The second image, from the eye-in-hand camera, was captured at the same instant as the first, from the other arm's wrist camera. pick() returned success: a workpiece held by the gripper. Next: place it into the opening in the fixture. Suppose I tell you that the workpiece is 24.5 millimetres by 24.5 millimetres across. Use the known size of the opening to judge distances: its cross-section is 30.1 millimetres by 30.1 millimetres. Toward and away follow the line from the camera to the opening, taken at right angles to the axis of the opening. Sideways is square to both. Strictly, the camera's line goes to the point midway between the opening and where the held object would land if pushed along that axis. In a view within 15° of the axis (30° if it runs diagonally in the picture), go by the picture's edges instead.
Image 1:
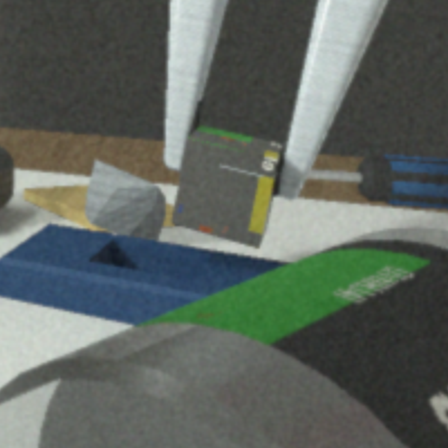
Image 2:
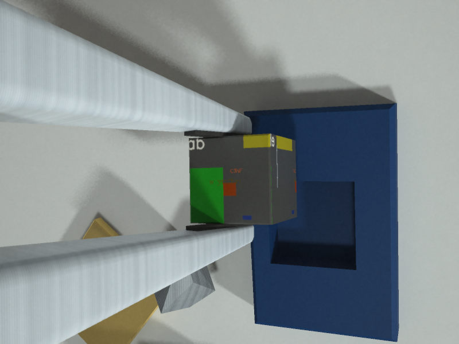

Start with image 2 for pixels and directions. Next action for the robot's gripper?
Tilt the workpiece's tail end 9 degrees down in the image, pivoting on its leading end. Move the workpiece 15.1 mm right and 16.2 mm down in the image. Then guide it straight in.

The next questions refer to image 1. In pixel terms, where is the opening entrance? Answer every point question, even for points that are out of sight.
[150, 257]

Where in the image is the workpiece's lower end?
[219, 227]

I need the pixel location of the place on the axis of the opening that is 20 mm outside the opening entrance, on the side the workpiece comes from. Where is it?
[152, 193]

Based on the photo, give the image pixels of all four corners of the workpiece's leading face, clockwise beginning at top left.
[185, 207], [265, 230], [257, 248], [172, 223]

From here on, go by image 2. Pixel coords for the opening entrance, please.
[310, 224]

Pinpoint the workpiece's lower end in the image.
[260, 179]

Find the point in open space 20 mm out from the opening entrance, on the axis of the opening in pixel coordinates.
[295, 240]

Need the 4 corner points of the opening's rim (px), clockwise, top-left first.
[266, 180], [354, 181], [356, 270], [270, 263]

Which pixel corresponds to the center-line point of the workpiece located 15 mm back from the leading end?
[244, 179]

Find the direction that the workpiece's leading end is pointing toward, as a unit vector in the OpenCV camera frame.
[0.38, 0.01, 0.92]

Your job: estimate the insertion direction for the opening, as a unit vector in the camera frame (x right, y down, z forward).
[0.38, -0.14, 0.91]

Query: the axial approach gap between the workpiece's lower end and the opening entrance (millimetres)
9.3

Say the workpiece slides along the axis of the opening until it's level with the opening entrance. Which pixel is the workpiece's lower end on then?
[268, 175]

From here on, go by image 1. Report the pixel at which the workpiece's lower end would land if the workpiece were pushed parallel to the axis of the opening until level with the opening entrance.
[218, 256]

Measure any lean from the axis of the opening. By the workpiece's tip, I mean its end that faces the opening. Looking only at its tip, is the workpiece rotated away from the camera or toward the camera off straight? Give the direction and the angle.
Away from the camera, 2°

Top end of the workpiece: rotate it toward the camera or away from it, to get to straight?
Away
